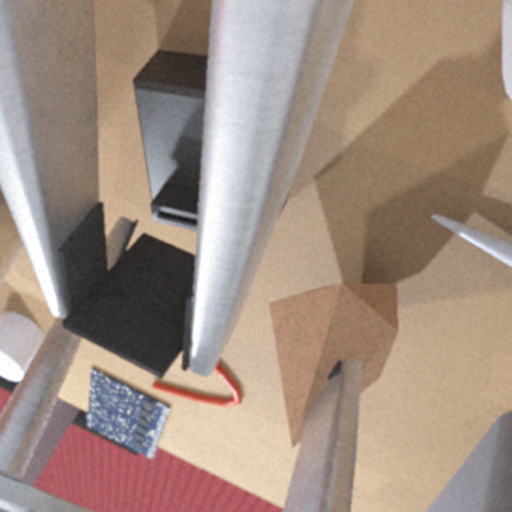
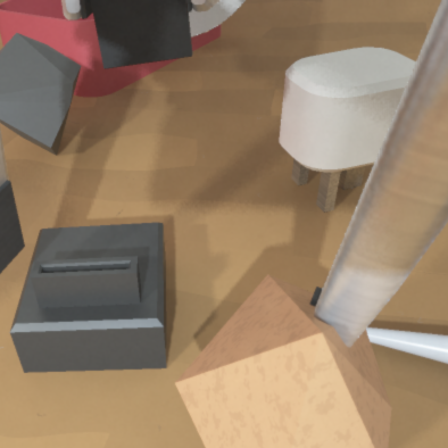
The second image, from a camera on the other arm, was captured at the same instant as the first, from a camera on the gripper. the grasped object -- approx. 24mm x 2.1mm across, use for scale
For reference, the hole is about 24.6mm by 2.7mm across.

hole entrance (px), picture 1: [192, 222]
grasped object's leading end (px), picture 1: [188, 254]
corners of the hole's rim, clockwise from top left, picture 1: [157, 210], [228, 227], [228, 234], [158, 217]
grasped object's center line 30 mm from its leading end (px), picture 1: [115, 343]
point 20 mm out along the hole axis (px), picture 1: [165, 265]
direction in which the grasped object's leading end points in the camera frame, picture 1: [0.53, -0.65, 0.54]
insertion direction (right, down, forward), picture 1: [0.45, -0.73, 0.52]
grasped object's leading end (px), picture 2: [147, 62]
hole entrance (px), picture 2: [84, 266]
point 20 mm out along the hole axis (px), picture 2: [72, 204]
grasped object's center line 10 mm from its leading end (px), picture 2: [141, 20]
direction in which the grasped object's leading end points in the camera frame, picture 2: [0.17, 0.78, 0.60]
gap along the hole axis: 41.9 mm
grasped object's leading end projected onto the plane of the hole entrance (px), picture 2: [157, 198]
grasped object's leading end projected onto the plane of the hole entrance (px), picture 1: [252, 145]
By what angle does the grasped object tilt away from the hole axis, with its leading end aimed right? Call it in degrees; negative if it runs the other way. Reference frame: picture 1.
7
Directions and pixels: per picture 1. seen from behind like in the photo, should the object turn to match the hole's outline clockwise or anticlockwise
anticlockwise
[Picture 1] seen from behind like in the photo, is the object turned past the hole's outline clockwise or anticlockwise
clockwise
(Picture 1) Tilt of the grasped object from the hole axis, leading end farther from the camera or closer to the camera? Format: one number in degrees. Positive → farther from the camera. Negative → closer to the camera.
2
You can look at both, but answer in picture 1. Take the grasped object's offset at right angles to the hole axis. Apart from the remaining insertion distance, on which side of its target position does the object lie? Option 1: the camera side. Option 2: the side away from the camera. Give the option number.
1
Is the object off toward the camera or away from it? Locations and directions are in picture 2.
away
